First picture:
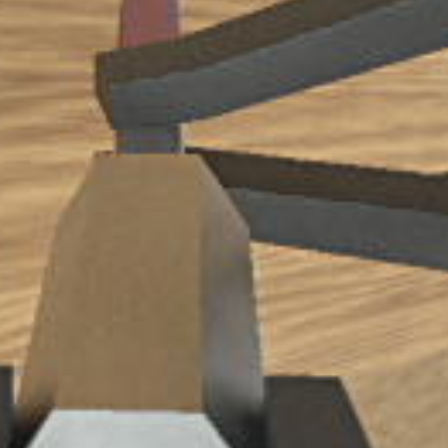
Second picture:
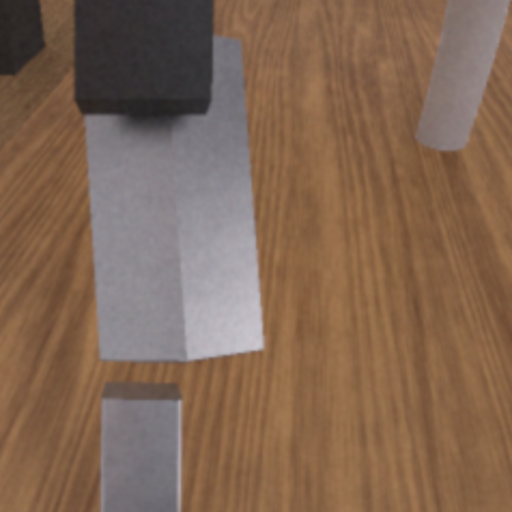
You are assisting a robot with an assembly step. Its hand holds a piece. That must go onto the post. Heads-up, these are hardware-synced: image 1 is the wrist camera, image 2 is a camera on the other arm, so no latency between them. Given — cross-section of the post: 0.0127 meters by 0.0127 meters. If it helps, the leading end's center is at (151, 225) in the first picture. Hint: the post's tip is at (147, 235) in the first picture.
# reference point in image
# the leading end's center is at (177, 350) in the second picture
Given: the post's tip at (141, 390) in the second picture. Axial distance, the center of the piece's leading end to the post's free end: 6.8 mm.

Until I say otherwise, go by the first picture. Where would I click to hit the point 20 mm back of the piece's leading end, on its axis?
(145, 317)
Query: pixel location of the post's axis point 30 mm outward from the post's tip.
(145, 363)
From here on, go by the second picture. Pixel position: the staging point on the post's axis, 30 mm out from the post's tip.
(143, 209)
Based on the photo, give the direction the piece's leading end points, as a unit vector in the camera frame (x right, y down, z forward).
[0.06, 1.00, -0.04]
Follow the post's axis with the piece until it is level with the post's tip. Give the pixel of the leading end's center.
(177, 392)
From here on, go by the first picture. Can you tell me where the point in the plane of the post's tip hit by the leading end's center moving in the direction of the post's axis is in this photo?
(151, 202)
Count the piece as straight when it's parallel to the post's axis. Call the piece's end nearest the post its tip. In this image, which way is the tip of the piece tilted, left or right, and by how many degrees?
Right, 2 degrees
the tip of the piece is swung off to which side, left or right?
right
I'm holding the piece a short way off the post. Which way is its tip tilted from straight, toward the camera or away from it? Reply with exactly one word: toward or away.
toward
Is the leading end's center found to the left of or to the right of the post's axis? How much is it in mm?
0.6 mm right
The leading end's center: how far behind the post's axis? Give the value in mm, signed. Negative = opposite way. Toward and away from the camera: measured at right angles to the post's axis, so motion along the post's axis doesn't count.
-5.8
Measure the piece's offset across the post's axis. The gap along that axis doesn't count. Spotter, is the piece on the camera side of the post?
Yes
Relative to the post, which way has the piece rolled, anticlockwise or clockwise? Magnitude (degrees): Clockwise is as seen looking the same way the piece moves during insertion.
2 deg anticlockwise
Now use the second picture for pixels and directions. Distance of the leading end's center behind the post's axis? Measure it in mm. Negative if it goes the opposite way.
-0.5
